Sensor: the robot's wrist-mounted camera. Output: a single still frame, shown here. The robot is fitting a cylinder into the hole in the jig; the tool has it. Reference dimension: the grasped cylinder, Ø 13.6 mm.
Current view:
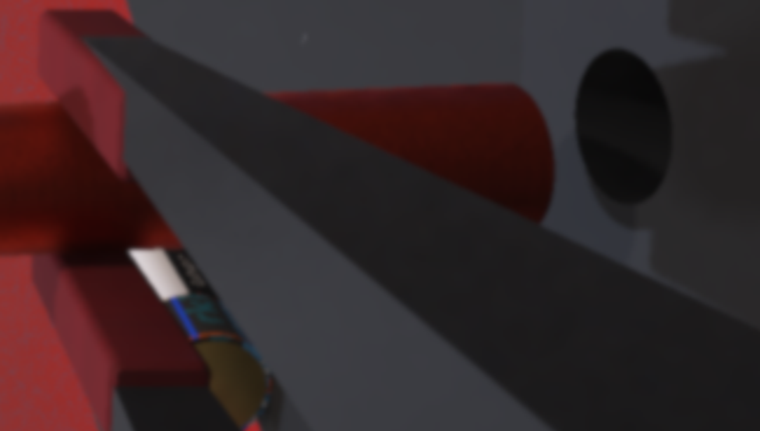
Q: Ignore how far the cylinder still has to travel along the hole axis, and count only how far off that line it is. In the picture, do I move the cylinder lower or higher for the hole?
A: Move it higher in the picture.

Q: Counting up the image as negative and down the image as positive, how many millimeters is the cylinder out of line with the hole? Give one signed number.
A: +2.5 mm

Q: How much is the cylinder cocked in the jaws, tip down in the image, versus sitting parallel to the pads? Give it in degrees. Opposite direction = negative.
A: -2

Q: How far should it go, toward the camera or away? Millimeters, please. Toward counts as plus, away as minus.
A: +2.7 mm

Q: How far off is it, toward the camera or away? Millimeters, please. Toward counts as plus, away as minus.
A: -2.7 mm

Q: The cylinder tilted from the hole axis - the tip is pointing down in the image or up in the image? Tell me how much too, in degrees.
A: 0 degrees

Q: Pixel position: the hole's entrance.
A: [620, 126]

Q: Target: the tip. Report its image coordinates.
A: [512, 157]

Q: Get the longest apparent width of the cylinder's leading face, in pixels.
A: 152

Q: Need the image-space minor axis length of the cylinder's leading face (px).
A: 80

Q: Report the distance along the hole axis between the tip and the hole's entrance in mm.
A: 8.6 mm

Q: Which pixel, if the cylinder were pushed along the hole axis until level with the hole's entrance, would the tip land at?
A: [605, 154]
